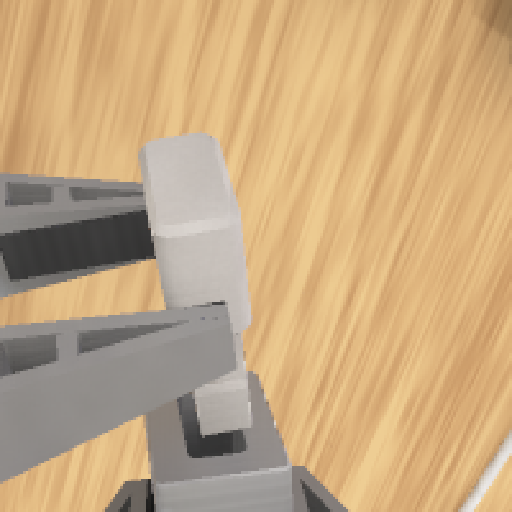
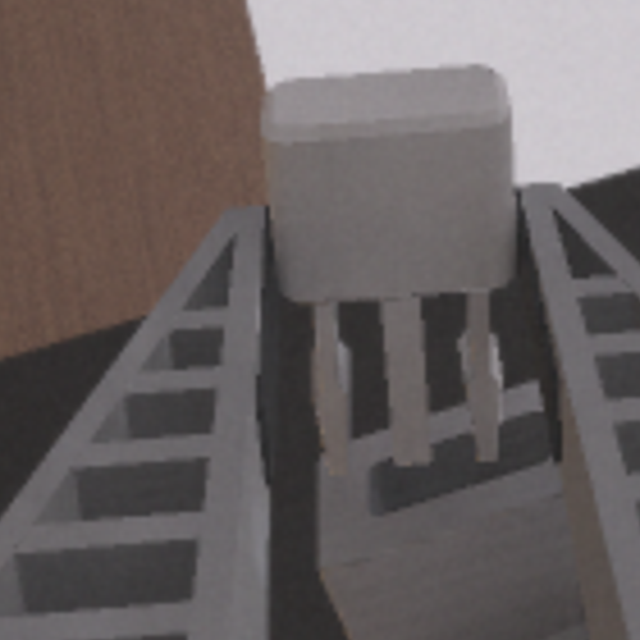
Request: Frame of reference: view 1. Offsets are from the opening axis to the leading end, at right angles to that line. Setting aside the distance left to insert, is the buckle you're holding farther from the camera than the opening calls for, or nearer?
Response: Farther
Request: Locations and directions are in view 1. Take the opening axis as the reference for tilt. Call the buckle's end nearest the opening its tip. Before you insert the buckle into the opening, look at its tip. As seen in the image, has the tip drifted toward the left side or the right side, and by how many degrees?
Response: The right side, 3 degrees
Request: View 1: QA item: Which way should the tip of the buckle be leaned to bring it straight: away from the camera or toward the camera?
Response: The tip should be leaned 16° toward the camera.
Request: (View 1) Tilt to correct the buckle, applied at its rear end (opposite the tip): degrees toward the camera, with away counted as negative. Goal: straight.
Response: -16°
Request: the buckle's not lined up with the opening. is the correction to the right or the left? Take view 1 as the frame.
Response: to the left
